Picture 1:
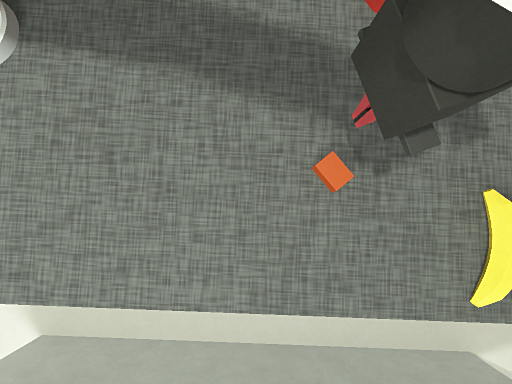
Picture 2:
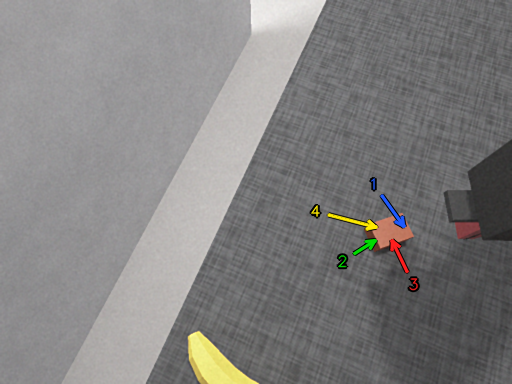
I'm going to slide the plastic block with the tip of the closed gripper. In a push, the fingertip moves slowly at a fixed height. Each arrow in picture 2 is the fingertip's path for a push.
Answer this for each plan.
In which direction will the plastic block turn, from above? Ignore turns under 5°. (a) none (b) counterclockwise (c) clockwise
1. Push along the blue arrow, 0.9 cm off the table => c
